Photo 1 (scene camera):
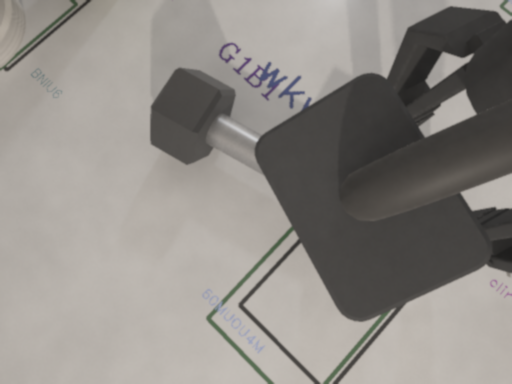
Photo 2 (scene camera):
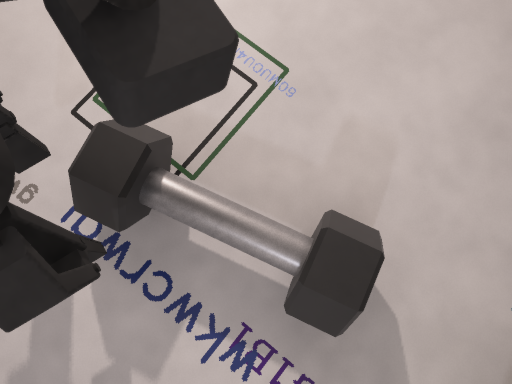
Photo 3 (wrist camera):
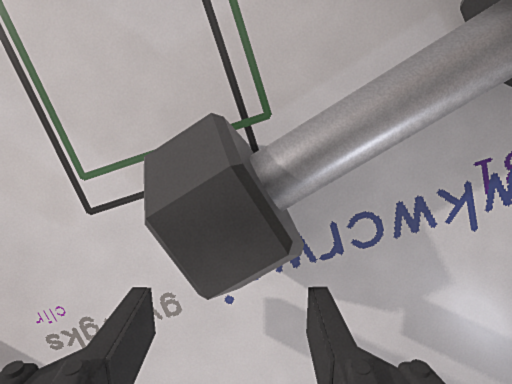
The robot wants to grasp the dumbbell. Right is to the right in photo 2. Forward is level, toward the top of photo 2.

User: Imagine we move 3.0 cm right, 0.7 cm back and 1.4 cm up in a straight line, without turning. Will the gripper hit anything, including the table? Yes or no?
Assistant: Yes
